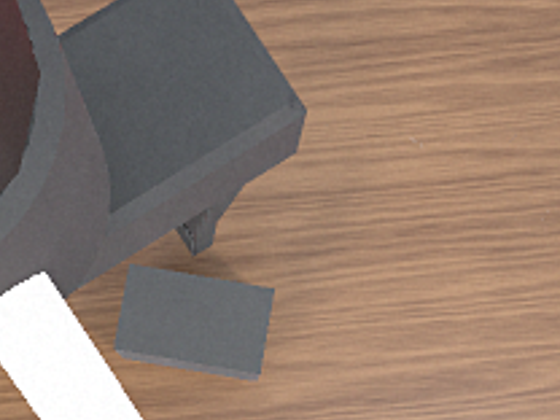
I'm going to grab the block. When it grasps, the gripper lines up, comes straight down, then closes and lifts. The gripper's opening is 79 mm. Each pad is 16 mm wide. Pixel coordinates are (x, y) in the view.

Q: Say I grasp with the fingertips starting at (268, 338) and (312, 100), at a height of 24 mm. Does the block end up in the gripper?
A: No.
